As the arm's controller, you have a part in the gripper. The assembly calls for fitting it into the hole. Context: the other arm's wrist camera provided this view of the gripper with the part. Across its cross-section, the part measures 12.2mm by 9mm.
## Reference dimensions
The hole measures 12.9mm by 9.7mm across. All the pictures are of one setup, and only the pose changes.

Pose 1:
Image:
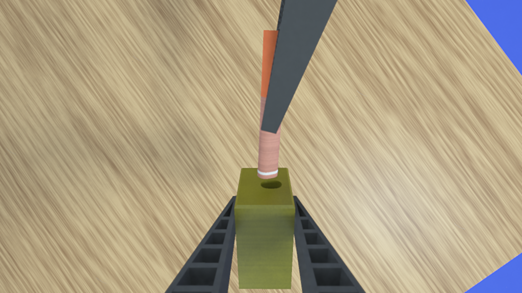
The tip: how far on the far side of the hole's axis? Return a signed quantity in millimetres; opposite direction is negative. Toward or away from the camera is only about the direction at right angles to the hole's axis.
0
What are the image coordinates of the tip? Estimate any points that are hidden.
[267, 174]
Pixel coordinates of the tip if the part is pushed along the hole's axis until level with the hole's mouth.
[267, 184]

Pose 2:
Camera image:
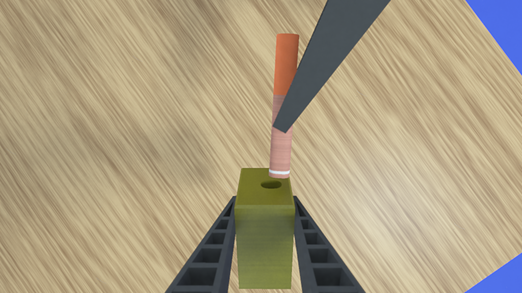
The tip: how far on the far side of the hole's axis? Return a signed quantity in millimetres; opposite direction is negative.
0
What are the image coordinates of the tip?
[279, 175]
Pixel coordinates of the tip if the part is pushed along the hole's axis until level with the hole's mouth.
[278, 184]

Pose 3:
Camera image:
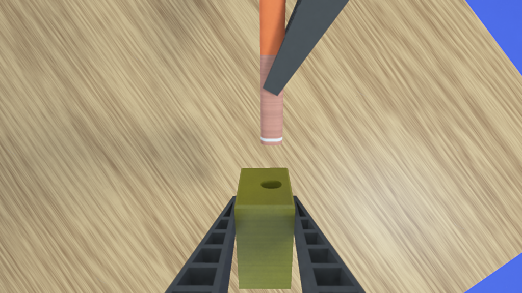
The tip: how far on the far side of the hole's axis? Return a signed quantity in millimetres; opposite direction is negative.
0
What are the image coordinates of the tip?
[271, 142]
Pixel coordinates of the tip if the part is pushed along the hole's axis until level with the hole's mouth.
[271, 184]

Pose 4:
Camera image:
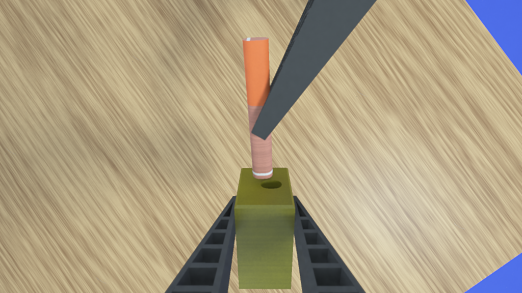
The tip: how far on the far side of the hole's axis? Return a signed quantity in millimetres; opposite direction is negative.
+5
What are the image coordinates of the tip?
[262, 174]
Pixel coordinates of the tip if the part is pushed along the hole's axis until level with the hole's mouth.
[262, 179]

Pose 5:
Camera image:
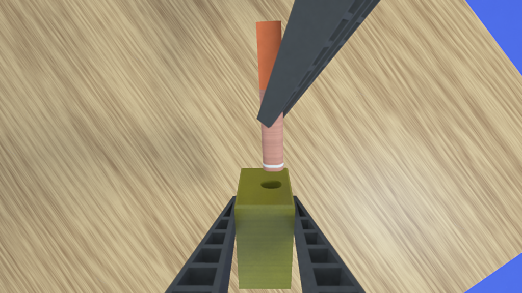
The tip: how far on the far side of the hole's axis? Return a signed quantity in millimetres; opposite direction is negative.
+1
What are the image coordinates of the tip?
[273, 167]
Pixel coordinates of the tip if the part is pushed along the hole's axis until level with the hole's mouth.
[273, 183]
